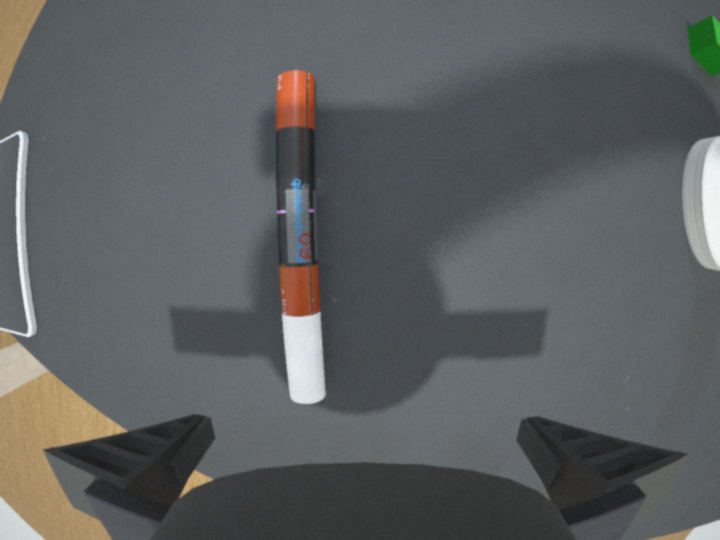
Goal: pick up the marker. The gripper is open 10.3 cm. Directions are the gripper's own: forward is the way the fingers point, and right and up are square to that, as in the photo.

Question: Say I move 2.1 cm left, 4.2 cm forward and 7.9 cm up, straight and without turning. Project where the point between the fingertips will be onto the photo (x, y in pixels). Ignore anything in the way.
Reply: [312, 191]

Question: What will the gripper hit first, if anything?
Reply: Nothing
